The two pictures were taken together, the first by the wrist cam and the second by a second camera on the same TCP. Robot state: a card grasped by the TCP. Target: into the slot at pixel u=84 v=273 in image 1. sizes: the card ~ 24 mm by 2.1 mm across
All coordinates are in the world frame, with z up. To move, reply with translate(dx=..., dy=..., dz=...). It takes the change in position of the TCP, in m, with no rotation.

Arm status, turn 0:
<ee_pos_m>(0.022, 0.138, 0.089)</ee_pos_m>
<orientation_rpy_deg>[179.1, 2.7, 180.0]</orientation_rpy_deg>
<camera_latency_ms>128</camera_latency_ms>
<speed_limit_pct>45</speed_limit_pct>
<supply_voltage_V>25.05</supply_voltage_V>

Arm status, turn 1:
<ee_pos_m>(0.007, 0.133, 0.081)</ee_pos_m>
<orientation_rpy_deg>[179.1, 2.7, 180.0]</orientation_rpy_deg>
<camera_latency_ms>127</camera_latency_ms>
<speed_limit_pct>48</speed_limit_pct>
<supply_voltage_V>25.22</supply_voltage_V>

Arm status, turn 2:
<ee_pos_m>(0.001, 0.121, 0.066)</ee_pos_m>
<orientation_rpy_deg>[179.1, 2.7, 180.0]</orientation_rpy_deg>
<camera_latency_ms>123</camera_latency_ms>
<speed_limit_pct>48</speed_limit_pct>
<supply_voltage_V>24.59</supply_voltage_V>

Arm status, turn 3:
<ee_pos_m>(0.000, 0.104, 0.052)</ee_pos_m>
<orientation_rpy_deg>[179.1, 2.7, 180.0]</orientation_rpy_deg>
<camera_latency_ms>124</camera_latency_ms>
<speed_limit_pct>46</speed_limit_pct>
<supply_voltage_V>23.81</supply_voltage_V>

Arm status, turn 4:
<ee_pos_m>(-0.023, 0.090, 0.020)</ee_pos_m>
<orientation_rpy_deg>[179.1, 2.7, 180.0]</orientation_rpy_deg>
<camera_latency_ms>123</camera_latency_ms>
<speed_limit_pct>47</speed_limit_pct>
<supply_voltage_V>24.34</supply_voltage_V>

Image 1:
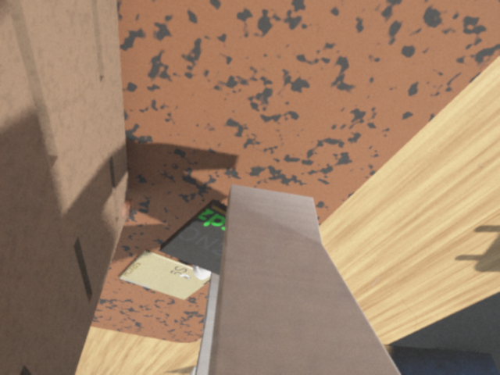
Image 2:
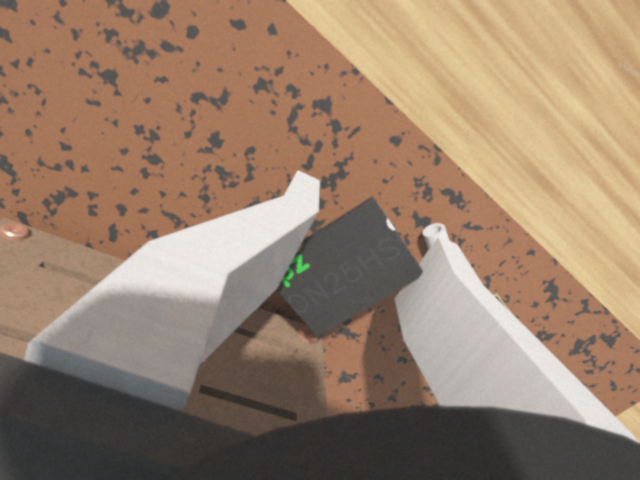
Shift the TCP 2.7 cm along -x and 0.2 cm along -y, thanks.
translate(dx=-0.027, dy=-0.002, dz=0.000)
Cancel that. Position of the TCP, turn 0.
(0.022, 0.138, 0.089)
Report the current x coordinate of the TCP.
-0.023 m
